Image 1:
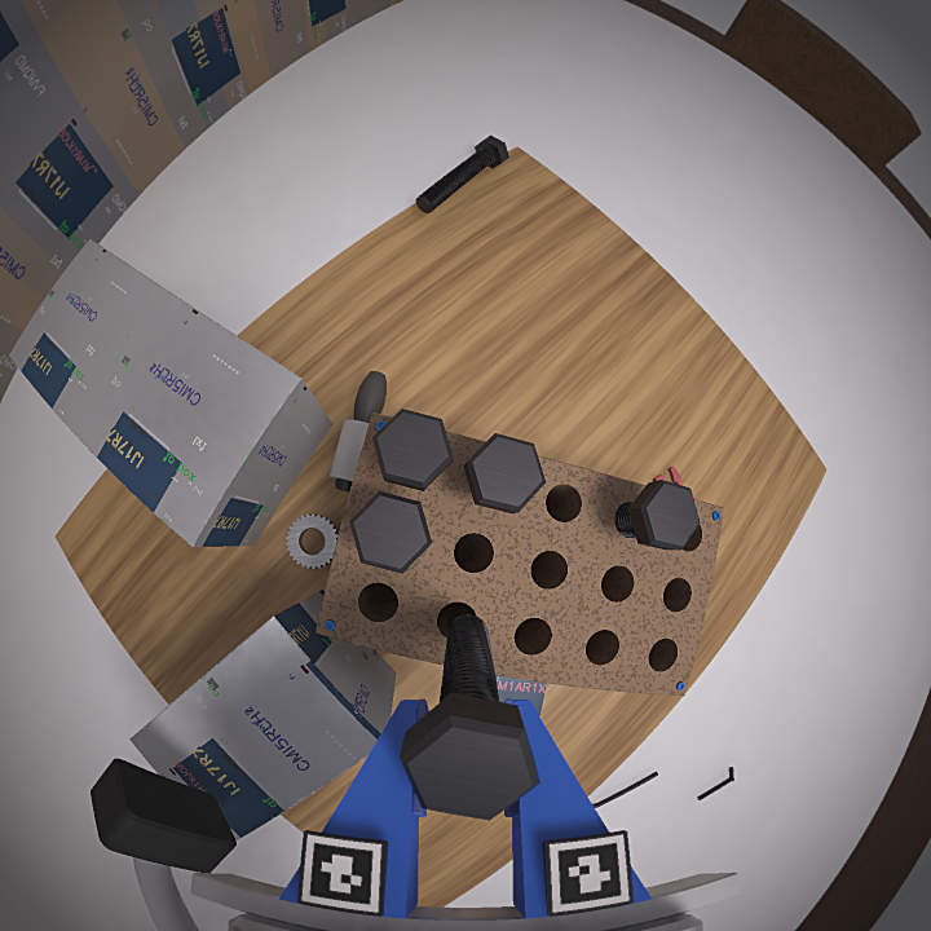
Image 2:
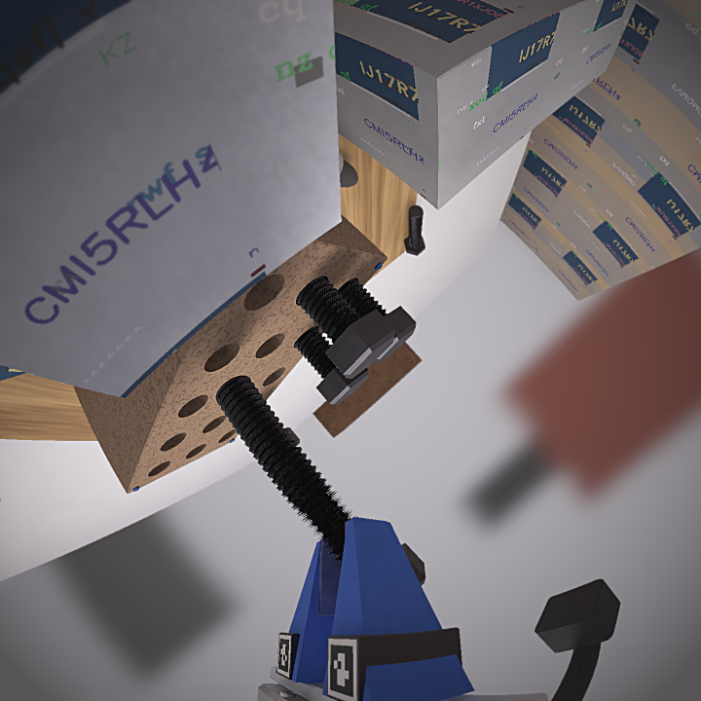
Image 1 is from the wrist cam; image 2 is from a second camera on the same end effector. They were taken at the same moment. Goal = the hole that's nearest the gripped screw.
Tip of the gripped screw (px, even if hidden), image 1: (468, 632)
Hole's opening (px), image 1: (457, 621)
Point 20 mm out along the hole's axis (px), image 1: (462, 631)
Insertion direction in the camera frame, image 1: [-0.11, 0.16, 0.98]
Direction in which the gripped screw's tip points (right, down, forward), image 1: [0.00, 0.05, 1.00]
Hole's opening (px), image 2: (222, 357)
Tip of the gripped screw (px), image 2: (232, 388)
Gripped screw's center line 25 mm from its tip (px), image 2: (269, 441)
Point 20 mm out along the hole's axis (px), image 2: (251, 398)
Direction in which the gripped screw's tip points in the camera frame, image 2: [-0.64, -0.69, 0.34]
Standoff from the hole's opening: 11.9 mm
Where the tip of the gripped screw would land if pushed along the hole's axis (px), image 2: (215, 364)
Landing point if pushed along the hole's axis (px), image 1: (464, 626)
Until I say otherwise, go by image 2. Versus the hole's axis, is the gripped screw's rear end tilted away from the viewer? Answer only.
No
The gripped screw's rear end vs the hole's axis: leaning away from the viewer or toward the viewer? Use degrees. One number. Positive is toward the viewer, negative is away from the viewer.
9
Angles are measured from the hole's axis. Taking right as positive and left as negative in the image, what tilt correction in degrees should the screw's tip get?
-2°
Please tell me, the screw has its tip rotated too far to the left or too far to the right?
Too far to the right.
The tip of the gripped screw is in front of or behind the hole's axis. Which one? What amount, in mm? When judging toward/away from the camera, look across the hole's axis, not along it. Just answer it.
1.5 mm behind
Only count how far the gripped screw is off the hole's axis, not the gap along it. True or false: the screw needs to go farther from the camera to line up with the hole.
False
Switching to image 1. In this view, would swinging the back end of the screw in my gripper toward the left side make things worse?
Yes
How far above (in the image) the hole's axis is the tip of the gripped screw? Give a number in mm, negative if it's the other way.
-2.4
